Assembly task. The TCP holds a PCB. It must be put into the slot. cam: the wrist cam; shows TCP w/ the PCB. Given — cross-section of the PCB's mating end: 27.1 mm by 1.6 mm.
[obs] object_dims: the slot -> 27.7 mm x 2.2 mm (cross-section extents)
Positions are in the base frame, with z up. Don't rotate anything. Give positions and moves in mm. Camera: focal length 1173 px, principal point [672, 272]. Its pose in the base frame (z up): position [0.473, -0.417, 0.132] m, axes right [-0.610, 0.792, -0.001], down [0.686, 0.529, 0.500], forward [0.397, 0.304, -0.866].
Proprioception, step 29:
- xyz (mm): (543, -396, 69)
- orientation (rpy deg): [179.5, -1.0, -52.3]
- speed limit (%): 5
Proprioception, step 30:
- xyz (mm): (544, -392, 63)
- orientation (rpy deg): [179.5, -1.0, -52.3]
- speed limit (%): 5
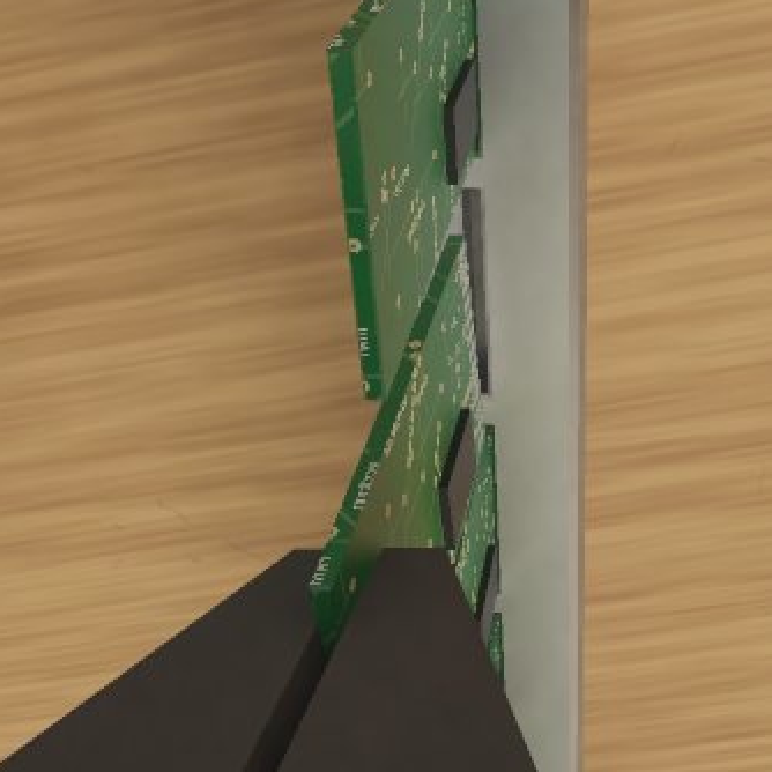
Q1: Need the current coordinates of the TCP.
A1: (544, -392, 63)
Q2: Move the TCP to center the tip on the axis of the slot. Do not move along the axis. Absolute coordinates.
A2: (543, -393, 63)
